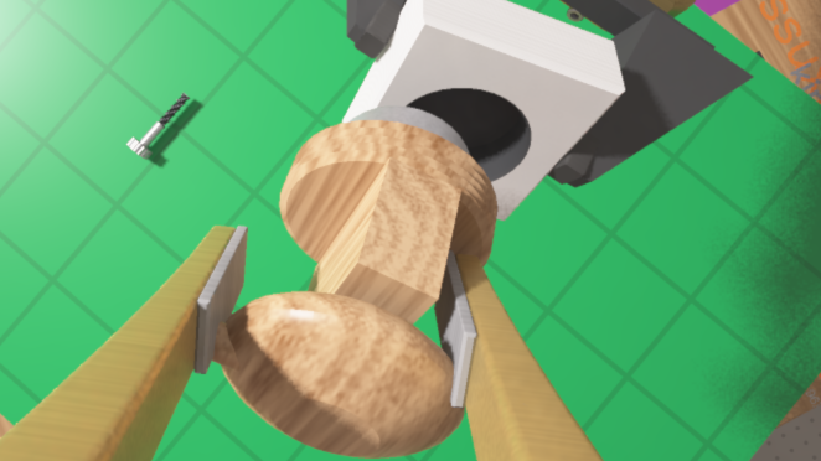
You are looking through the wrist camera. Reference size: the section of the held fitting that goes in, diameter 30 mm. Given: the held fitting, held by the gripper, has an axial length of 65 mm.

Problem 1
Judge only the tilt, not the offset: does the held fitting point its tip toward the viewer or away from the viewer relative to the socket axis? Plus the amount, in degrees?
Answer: Away, 1°
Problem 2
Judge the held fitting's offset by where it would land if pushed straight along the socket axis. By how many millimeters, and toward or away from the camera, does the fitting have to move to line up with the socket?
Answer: 9 mm away from the camera.
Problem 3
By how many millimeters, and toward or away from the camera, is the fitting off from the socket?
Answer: 9 mm toward the camera.
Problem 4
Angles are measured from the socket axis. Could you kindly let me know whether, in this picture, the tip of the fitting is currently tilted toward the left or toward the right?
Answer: The tip is tilted toward the right.
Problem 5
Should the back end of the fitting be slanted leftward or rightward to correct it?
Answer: It should be slanted rightward.
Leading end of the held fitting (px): [403, 155]
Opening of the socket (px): [458, 141]
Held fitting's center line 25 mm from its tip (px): [378, 242]
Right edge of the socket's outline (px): [527, 141]
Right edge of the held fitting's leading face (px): [469, 163]
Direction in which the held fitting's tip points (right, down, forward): [0.29, -0.71, 0.64]
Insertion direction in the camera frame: [0.13, -0.74, 0.66]
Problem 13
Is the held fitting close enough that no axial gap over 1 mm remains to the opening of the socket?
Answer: No
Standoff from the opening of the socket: 13 mm
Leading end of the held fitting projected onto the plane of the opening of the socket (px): [405, 114]
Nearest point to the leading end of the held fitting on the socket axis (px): [458, 182]
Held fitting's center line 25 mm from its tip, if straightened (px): [398, 246]
